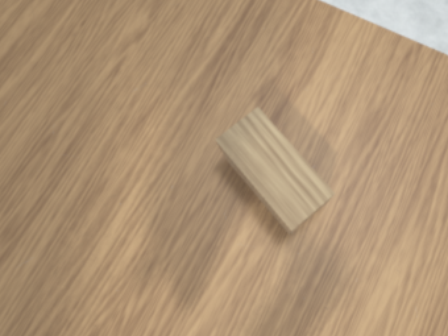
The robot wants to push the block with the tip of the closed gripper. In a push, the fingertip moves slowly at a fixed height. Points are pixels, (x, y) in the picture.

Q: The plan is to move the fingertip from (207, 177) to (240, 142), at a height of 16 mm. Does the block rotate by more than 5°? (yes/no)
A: yes
